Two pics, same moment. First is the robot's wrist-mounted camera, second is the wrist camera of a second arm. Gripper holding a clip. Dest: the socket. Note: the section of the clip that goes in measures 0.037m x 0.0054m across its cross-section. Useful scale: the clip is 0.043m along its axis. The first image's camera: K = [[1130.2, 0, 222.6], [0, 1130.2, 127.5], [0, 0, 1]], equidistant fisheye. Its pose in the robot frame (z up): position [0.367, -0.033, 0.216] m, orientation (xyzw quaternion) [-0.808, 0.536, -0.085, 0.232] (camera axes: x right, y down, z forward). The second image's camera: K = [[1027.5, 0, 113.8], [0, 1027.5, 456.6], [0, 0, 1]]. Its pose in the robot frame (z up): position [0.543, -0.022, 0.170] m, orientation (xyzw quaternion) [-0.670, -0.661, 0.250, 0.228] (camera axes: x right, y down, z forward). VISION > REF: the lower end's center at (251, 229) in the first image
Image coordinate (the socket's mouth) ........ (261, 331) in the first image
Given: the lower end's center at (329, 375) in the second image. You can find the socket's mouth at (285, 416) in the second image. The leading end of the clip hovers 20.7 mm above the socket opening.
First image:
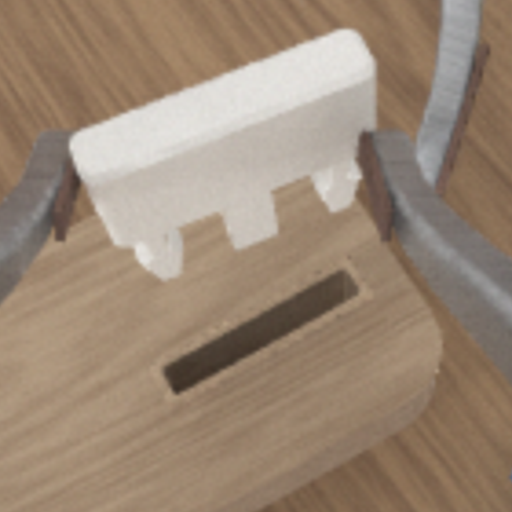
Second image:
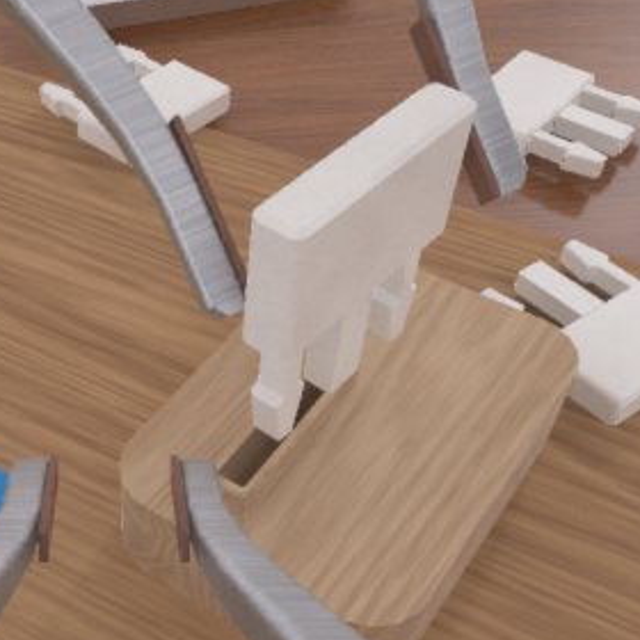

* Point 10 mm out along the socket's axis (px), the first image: (256, 313)
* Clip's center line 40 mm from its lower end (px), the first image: (224, 110)
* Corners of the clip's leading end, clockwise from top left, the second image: (251, 423), (375, 316), (402, 331), (278, 441)
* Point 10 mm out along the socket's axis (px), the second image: (290, 378)
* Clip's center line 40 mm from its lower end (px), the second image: (368, 166)
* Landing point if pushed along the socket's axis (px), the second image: (314, 456)
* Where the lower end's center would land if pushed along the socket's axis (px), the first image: (261, 273)
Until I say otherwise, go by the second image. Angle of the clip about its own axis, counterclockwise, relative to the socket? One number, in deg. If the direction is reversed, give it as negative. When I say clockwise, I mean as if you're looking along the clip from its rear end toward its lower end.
-7
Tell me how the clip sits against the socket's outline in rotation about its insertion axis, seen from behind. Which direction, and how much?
Clockwise, 7 degrees
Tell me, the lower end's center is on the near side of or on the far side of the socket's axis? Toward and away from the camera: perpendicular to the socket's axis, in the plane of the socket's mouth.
Near side
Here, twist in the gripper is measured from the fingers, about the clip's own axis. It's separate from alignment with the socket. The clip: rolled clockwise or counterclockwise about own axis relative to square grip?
Counterclockwise
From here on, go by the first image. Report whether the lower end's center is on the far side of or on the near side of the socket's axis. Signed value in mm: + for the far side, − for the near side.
10.5
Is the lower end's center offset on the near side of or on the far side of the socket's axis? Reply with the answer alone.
Far side
